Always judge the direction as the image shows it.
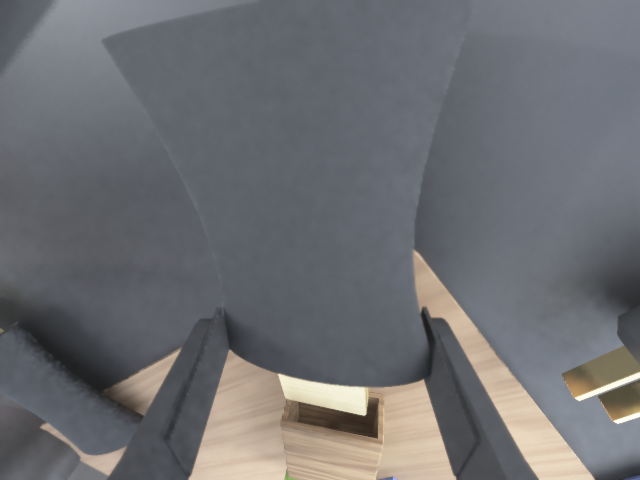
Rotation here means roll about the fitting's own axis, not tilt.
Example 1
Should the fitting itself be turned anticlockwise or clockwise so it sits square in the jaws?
anticlockwise
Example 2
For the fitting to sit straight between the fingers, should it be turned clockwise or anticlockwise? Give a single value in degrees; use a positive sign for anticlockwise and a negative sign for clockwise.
15
